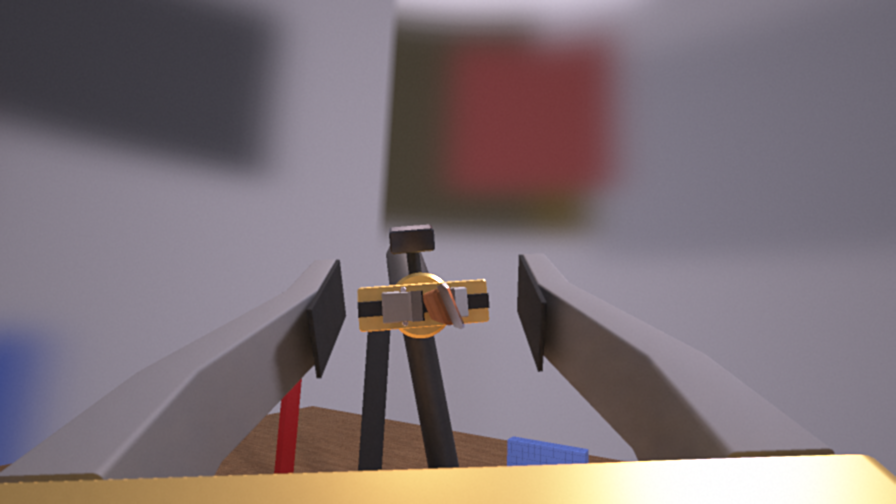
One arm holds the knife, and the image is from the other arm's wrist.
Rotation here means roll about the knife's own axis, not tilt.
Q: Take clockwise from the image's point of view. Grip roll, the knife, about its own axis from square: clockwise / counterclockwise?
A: counterclockwise
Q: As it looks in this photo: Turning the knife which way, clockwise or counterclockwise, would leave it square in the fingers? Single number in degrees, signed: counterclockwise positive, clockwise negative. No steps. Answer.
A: -19
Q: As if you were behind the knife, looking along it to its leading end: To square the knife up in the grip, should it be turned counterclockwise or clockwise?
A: counterclockwise
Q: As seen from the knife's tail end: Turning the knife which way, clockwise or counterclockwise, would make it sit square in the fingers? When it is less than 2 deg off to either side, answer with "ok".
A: counterclockwise
